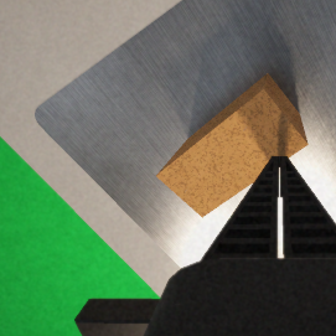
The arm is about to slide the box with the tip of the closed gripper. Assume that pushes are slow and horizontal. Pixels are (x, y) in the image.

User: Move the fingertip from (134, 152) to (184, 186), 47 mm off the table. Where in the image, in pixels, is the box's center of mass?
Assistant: (236, 141)

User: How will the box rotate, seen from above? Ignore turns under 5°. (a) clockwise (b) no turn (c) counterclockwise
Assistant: c
